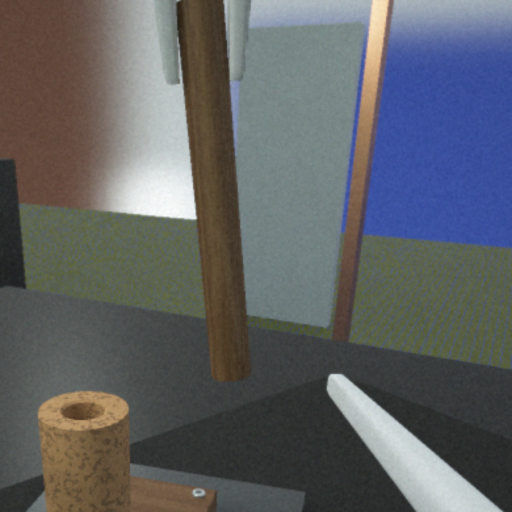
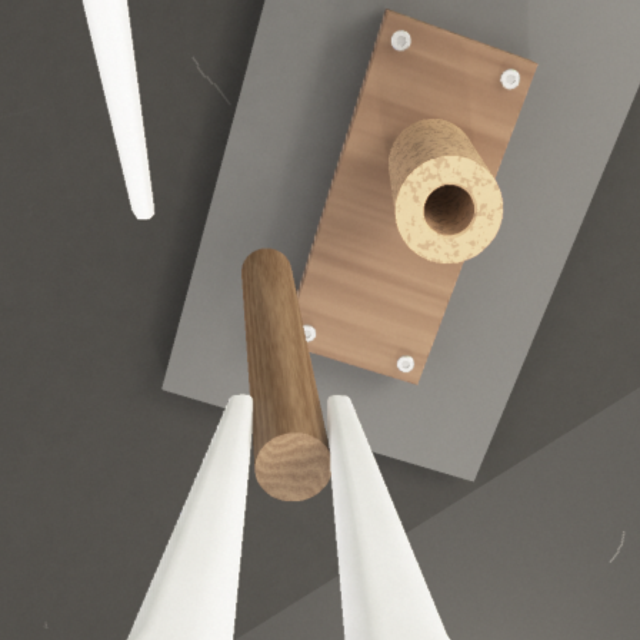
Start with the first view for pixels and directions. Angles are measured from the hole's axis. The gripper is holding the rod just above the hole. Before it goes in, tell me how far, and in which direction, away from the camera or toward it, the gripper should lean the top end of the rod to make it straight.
2 degrees, toward the camera
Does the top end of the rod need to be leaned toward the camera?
Yes
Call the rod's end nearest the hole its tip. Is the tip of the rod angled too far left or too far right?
Too far right
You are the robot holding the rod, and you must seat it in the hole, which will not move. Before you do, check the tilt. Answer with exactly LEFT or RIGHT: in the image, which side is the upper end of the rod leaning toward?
LEFT
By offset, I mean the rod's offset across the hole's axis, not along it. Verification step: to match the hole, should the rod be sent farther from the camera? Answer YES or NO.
NO
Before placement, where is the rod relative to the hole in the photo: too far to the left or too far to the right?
It's too far to the right.
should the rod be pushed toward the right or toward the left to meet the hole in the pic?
toward the left
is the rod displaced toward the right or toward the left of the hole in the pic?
toward the right
